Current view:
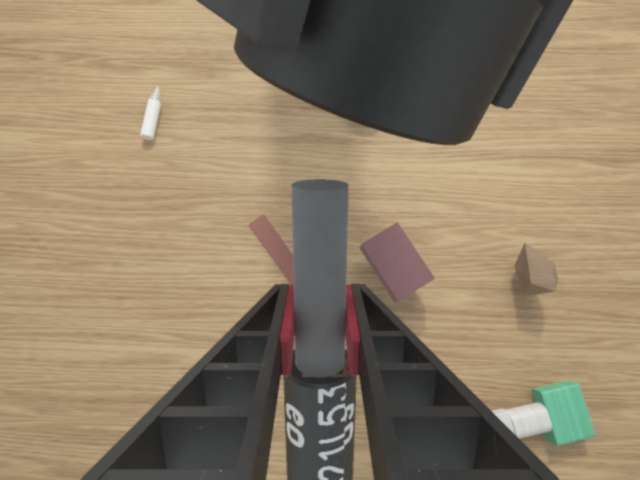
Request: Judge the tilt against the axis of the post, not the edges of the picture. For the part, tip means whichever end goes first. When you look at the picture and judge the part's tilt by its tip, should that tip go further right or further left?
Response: The tip should go further right.
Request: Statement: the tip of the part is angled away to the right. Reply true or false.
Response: false
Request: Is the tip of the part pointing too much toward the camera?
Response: No
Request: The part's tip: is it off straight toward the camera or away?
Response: Away, by 12°.
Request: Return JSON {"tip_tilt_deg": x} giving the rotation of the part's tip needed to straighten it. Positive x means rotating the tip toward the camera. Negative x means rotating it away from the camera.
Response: {"tip_tilt_deg": 12}
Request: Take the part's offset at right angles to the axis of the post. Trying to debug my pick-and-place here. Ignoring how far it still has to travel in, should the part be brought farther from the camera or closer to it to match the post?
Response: Closer
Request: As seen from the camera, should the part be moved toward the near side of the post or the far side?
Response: near
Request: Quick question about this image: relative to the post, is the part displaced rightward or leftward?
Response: It's displaced rightward.
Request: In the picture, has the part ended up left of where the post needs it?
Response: No
